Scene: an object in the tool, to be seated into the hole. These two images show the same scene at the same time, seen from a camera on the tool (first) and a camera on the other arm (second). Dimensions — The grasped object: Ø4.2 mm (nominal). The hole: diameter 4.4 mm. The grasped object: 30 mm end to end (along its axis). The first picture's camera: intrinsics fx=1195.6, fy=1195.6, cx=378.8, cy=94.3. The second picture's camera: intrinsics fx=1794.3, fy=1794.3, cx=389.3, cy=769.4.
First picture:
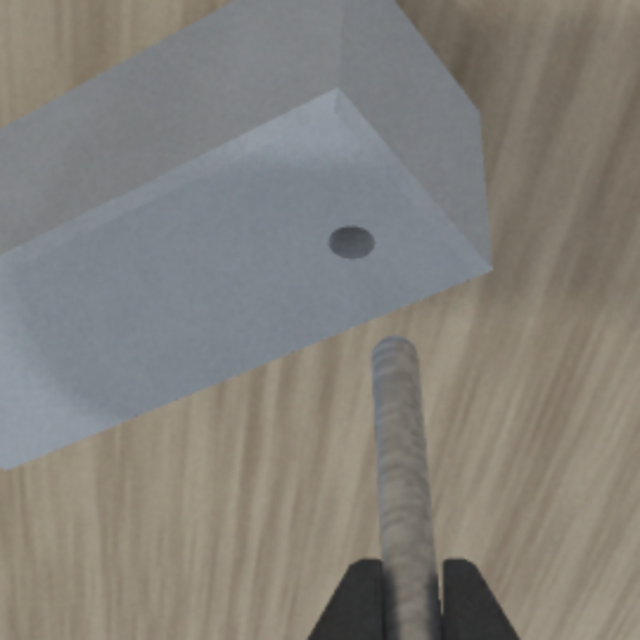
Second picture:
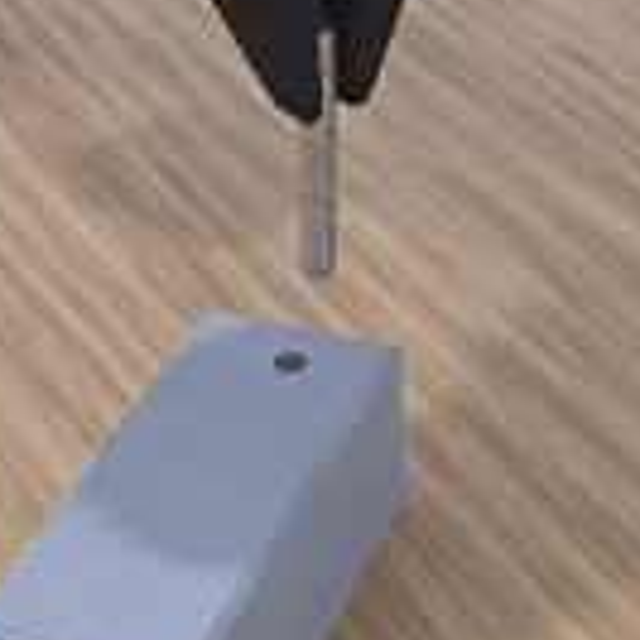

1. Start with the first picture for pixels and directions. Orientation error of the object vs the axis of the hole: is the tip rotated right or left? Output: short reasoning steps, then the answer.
Tip at (393, 341)
20 mm back along its center line: (408, 553)
If it were straight, that would be at (393, 554)
The difference has a component of 14.9 px right
At about 13.45 px/mm, that's 14.9 / 13.45 = 1.1 mm
Its rear end leans asin(1.1 / 20) = 3° that way, so its tip points left
So: left
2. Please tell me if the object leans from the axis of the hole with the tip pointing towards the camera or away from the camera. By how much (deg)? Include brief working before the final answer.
Tip at (393, 341)
20 mm back along its center line: (408, 553)
If it were straight, that would be at (393, 554)
The difference has a component of 0.5 px towards the camera
At about 7.17 px/mm, that's 0.5 / 7.17 = 0.1 mm
Its rear end leans asin(0.1 / 20) = 0° that way
So: 0°
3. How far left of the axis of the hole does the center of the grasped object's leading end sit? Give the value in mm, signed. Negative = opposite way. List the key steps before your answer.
Tip at (393, 341), hole at (351, 242)
Gap along the axis ≈ 10.6 mm
Pushed straight in, it lands at (393, 252)
Its miss has a component of 42.4 px right
Scale that way ≈ 10.65 px/mm
Offset = 42.4 / 10.65 = 4.0 mm
So: -4.0
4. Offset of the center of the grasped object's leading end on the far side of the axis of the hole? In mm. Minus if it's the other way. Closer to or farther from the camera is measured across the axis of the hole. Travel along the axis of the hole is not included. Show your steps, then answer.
The first picture: tip at (393, 341), hole at (351, 242)
The second picture: tip at (318, 279), hole at (290, 362)
Let g be the gap along the axis, d the offset away from the first picture's camera, and s the offset to the right in the first picture
s ≈ 4.0 mm
In the first picture it looks 8.4 mm out along the axis: 0.72 g + 0.69 d - 0.02 s = 8.4
In the second picture it looks 9.4 mm out along the axis: 0.83 g - 0.48 d + 0.3 s = 9.4
Solving: g = 10.6 mm, d = 1.2 mm
So: +1.2
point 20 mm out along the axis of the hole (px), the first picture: (344, 423)
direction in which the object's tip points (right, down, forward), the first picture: [-0.04, -0.63, 0.78]
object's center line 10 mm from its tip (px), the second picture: (317, 201)
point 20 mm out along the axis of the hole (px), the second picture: (280, 215)
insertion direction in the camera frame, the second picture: [0.02, 0.68, 0.73]
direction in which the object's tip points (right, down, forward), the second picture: [-0.02, 0.71, 0.71]
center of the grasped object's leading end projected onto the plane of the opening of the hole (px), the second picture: (322, 355)
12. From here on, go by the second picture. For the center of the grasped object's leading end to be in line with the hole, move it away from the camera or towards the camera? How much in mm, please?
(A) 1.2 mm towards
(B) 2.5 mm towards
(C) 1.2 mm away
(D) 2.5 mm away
A
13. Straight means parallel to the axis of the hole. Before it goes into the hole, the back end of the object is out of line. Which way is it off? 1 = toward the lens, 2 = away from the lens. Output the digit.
2
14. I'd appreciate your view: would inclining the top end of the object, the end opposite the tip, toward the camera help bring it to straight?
Yes
